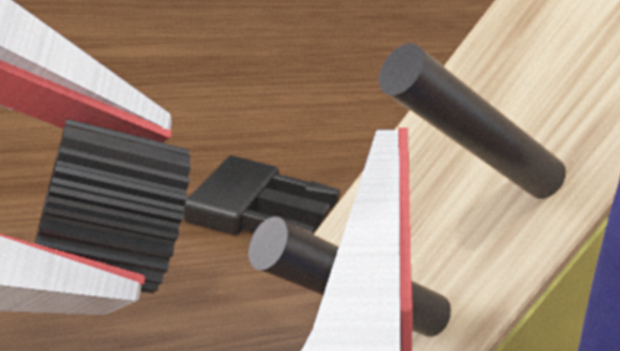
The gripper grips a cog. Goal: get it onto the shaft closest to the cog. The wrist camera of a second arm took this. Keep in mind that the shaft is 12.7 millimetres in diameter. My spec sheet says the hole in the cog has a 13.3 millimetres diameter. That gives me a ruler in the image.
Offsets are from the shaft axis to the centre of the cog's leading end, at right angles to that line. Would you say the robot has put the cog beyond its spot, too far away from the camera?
No
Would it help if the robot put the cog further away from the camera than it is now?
Yes
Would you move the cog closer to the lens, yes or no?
No
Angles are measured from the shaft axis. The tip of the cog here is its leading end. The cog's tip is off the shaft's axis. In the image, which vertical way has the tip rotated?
Up
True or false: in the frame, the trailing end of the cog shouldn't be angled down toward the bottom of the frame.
True
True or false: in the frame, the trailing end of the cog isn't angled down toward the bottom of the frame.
False
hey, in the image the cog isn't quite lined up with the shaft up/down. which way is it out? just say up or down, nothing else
down
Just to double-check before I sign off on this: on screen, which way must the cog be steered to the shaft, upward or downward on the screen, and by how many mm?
Upward, 4 mm
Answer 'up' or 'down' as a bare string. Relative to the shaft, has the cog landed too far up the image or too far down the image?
down
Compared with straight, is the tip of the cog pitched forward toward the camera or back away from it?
The tip is pitched forward toward the camera.
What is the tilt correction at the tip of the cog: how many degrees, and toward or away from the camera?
21° away from the camera
